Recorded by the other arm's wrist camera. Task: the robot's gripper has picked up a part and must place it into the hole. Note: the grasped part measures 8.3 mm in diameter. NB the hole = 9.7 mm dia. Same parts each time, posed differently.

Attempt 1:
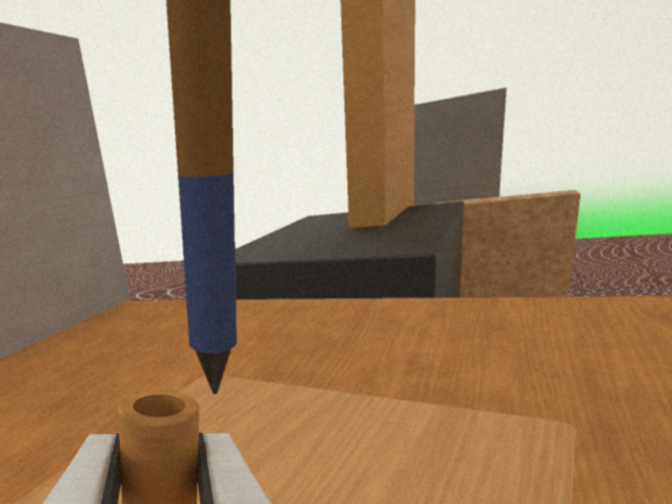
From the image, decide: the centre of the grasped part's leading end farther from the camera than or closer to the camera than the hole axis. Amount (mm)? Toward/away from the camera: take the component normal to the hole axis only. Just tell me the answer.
1 mm farther
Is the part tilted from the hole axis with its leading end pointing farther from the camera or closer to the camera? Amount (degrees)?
7° farther
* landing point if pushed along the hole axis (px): (214, 404)

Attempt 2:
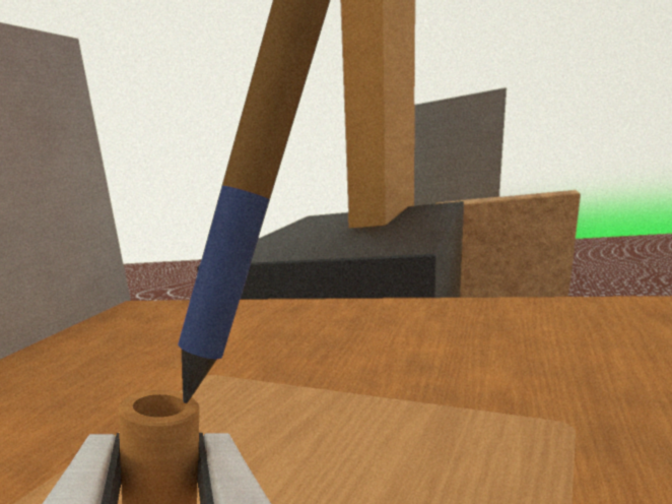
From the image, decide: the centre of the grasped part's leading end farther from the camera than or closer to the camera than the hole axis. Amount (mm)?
1 mm farther
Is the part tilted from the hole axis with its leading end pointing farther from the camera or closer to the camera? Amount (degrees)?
4° closer
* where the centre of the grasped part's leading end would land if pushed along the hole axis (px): (185, 403)

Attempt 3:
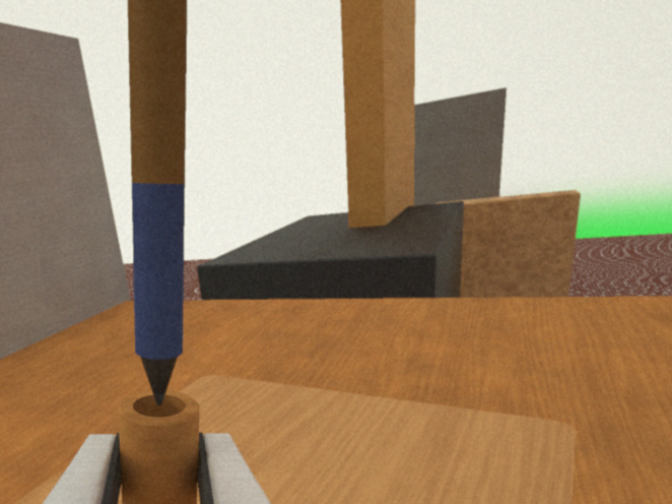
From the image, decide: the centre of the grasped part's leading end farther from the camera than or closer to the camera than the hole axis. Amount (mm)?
0 mm
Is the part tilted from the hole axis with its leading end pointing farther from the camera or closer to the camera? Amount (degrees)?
0°
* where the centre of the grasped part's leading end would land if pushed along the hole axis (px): (159, 405)

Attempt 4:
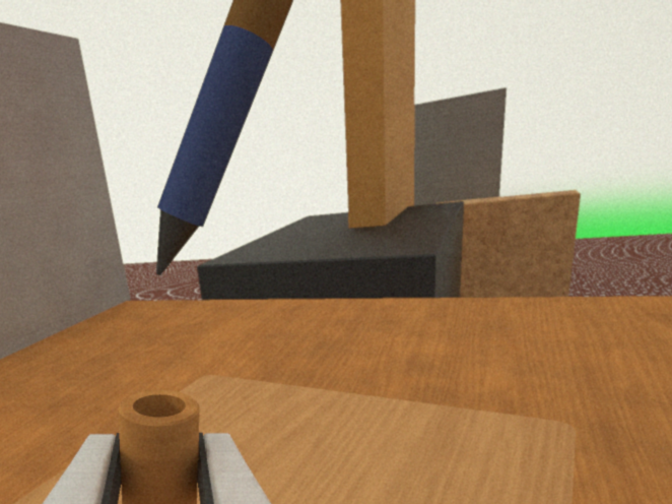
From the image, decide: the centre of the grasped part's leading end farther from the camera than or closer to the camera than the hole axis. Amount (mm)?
4 mm farther
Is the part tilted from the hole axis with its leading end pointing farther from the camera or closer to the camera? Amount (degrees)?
0°
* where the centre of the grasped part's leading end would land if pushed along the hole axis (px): (158, 397)

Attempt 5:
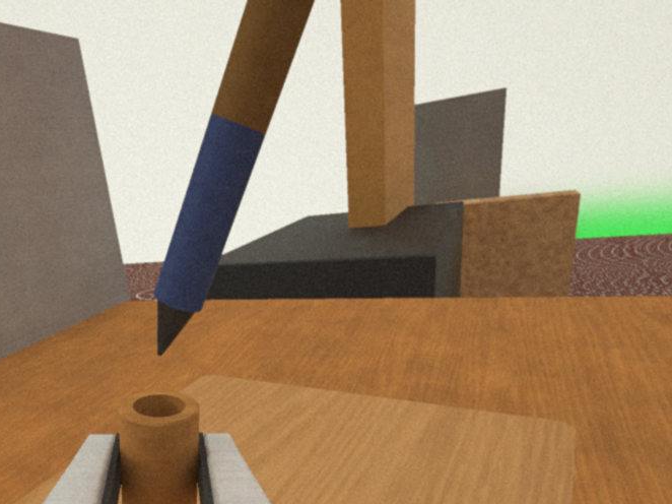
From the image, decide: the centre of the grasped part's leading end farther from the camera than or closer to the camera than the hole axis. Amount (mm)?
1 mm closer
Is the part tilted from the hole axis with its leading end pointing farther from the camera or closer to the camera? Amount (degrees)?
6° farther
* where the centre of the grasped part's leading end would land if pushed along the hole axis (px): (159, 408)
